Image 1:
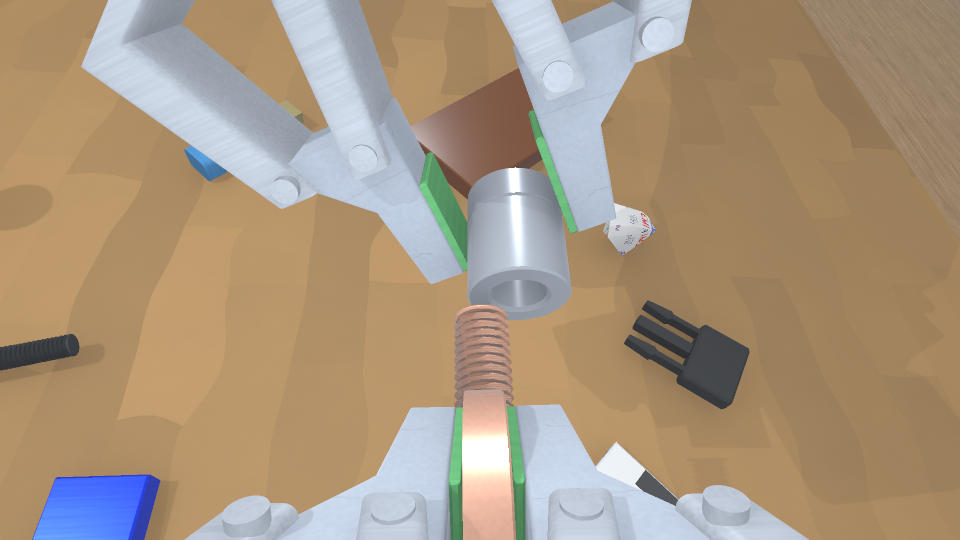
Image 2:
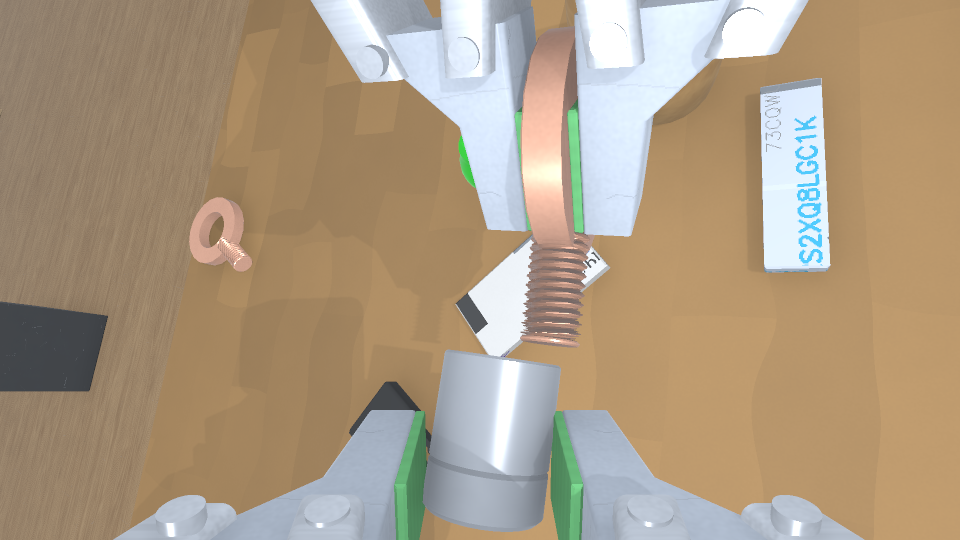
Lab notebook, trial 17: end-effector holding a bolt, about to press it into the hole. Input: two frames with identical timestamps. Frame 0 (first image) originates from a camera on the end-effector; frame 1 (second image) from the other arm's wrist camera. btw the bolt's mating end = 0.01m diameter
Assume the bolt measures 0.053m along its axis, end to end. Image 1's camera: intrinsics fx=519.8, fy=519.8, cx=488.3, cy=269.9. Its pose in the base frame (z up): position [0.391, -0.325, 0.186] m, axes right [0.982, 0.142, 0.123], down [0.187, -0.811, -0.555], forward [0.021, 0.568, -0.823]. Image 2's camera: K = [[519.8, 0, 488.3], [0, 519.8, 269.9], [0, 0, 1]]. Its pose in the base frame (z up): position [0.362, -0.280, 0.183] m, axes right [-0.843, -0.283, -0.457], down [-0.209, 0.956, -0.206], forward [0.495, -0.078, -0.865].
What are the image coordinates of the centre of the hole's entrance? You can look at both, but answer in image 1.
(519, 296)

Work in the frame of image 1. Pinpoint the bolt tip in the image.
(481, 316)

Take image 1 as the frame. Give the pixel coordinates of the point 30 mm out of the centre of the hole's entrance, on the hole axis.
(529, 467)

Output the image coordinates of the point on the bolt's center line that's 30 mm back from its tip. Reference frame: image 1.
(487, 492)

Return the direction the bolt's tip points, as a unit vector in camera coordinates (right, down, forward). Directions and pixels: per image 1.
[-0.04, -0.84, 0.55]

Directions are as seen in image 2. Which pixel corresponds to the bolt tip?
(549, 344)

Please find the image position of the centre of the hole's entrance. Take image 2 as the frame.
(502, 357)

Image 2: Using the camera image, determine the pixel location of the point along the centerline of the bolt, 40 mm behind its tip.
(573, 116)

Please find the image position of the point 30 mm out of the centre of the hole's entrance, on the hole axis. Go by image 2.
(526, 184)

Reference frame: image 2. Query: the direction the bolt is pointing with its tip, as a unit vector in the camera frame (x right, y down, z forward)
[-0.13, 0.98, -0.18]

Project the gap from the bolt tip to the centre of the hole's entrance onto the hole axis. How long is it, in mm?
3.2 mm

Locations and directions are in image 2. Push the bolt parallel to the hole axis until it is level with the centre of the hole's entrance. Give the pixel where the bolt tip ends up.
(546, 364)

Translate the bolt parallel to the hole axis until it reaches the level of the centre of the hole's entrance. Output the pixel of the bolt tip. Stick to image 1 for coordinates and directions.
(481, 301)

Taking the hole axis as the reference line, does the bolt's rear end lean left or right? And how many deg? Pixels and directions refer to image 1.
right, 1 deg

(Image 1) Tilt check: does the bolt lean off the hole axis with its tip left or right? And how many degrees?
left, 1 deg

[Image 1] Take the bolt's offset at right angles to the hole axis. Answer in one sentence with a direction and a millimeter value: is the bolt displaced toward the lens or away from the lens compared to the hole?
It is displaced 1.1 mm away from the lens.

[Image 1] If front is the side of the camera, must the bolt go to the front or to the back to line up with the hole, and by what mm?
To the front, 1.1 mm.

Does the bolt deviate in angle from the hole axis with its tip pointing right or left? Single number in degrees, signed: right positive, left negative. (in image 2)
1
